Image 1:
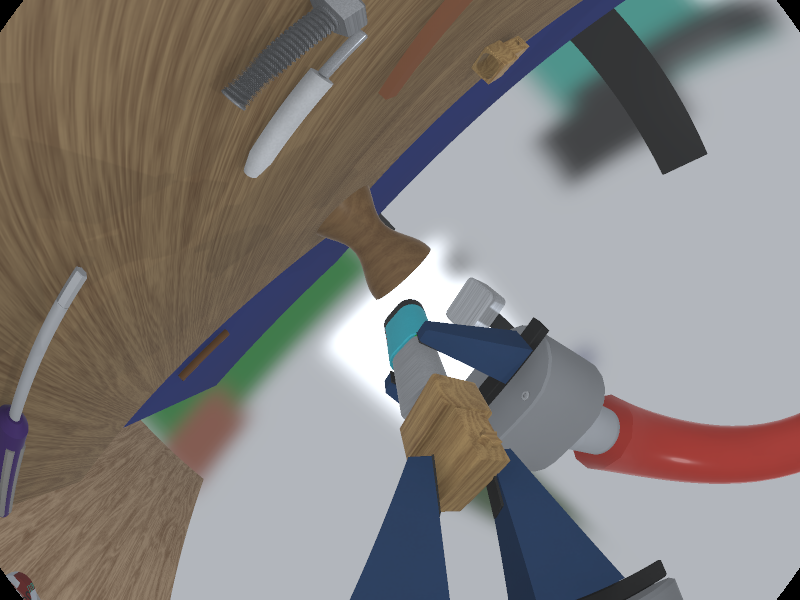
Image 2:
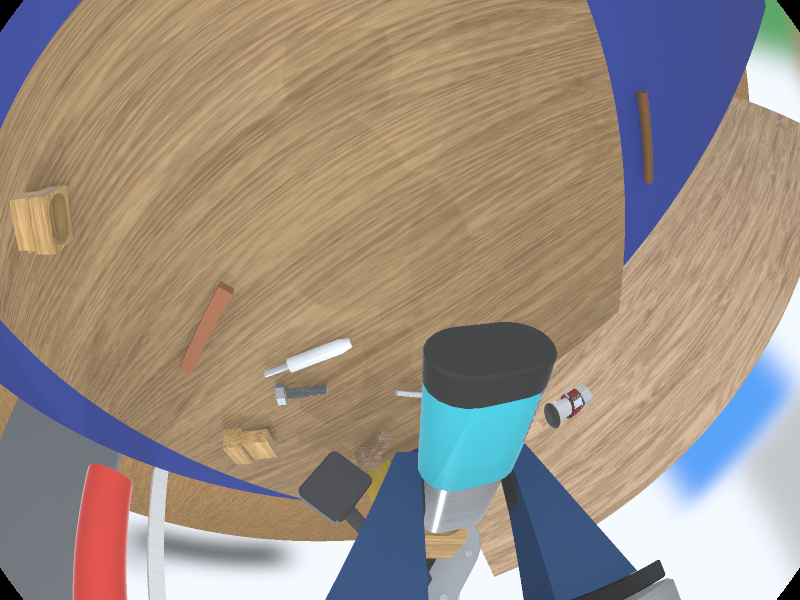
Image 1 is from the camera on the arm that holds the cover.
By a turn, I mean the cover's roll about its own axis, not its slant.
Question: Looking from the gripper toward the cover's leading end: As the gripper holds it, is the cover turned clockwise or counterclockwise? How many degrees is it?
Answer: clockwise, 24°

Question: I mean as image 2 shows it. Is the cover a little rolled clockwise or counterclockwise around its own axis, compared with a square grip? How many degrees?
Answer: counterclockwise, 24°
